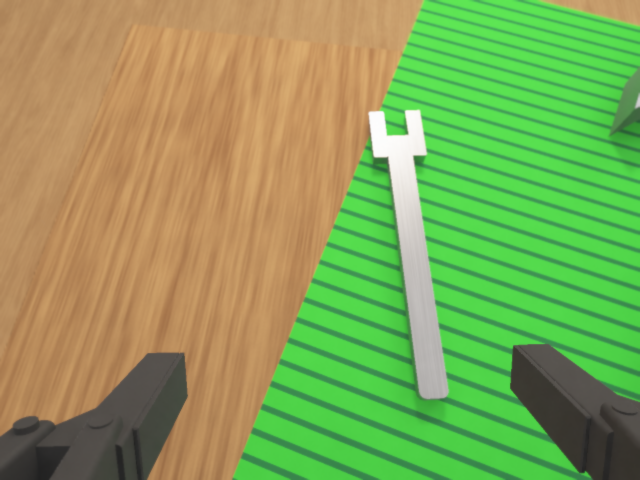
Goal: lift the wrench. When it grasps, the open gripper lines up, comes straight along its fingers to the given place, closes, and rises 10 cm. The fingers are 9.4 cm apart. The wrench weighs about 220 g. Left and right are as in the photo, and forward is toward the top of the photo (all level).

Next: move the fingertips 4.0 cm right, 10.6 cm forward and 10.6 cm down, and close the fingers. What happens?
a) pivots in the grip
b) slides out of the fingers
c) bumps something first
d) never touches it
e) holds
d

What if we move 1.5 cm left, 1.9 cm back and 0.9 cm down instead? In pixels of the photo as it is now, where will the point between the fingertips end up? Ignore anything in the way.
(297, 444)

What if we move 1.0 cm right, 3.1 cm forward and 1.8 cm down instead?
(373, 288)
